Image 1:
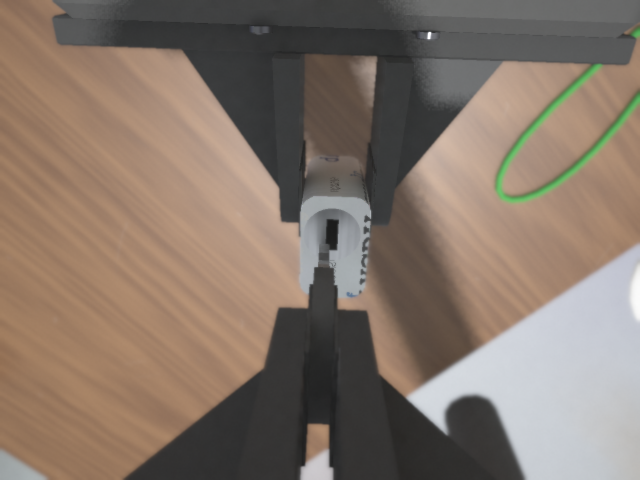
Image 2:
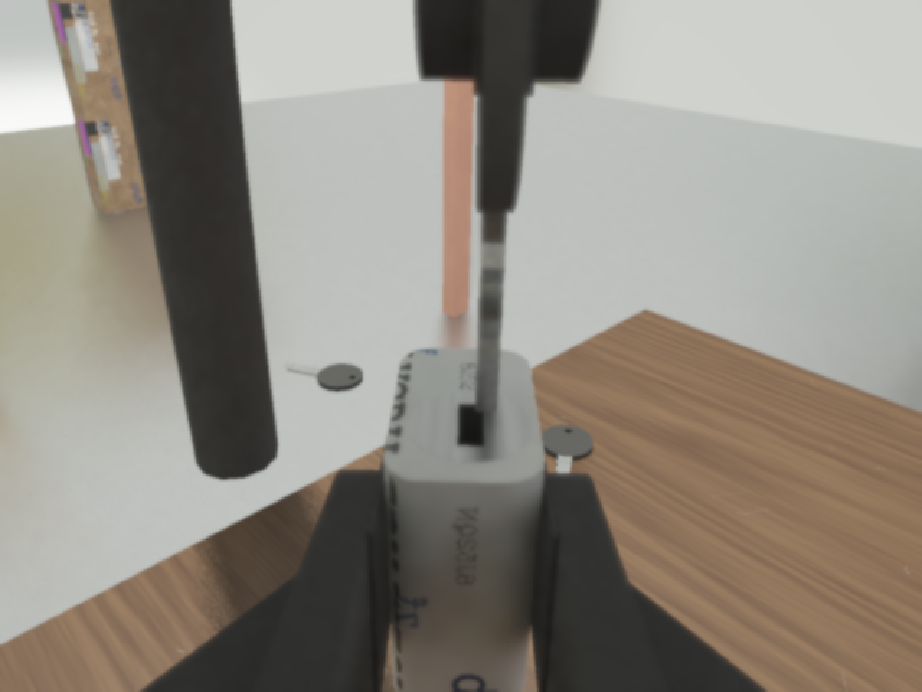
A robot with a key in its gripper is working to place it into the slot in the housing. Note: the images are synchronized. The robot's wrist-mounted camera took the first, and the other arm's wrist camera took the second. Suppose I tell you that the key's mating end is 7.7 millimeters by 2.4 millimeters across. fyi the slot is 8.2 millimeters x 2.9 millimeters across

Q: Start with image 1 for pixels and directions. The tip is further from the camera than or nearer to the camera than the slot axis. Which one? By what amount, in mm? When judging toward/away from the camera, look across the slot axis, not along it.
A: further, 3.6 mm
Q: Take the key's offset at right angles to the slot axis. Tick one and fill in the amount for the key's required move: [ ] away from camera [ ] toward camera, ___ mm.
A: Toward camera, 3.6 mm
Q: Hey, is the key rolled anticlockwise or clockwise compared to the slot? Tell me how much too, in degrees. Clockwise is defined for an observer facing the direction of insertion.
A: 0°
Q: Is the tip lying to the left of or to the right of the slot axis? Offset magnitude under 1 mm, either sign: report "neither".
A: left
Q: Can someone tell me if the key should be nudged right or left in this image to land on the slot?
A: It should be nudged right.
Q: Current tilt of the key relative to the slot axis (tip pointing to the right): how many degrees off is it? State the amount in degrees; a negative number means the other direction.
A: 0
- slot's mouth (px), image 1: (332, 234)
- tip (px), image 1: (324, 248)
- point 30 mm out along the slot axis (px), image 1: (332, 304)
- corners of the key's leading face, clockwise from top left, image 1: (319, 243), (329, 244), (328, 252), (319, 252)
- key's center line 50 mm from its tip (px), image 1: (319, 398)
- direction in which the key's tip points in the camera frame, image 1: [0.02, -0.41, 0.91]
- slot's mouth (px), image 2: (470, 424)
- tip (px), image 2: (486, 405)
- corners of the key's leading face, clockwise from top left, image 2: (475, 400), (496, 400), (497, 411), (475, 411)
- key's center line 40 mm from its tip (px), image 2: (500, 26)
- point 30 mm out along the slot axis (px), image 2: (477, 150)
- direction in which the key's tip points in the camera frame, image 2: [-0.02, 0.89, 0.45]
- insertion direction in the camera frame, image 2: [-0.02, 0.89, 0.45]
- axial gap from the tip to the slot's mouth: 0.2 mm
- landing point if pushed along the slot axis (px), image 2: (486, 406)
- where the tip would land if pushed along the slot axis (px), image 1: (324, 248)
